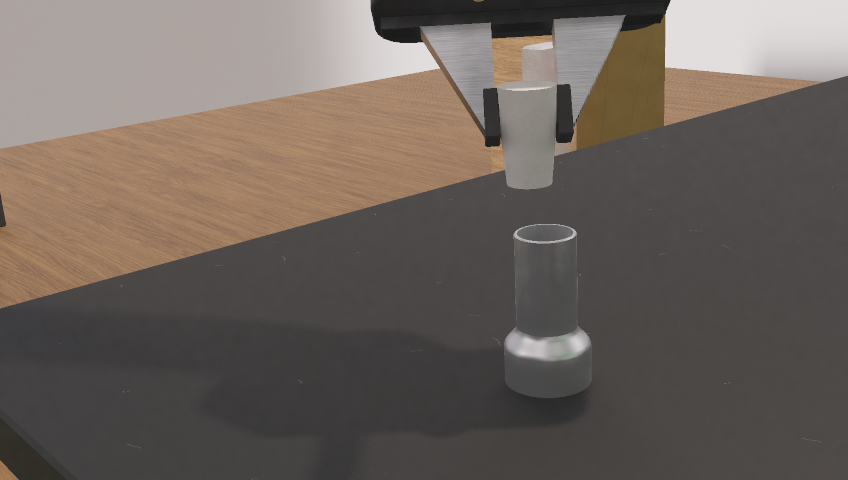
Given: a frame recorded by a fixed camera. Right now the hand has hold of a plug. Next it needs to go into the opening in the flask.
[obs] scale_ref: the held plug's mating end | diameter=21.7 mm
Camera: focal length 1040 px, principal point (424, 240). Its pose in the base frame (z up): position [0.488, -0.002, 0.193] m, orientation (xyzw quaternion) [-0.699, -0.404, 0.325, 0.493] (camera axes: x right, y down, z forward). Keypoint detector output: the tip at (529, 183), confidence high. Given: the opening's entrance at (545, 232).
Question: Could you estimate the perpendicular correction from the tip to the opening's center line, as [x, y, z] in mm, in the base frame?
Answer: [3.1, 4.8, 0.0]
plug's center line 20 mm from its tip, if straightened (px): (528, 134)
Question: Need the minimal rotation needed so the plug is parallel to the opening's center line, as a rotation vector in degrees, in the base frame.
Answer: [0, 0, 0]
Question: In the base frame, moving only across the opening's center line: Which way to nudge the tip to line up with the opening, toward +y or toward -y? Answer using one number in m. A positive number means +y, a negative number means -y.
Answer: 0.005
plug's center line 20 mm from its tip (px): (528, 134)
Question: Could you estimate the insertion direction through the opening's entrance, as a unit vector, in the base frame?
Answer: [0.00, 0.00, -1.00]
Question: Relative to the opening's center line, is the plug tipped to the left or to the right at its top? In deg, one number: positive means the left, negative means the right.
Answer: 0
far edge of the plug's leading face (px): (529, 177)
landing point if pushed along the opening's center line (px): (530, 233)
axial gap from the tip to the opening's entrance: 0.021 m
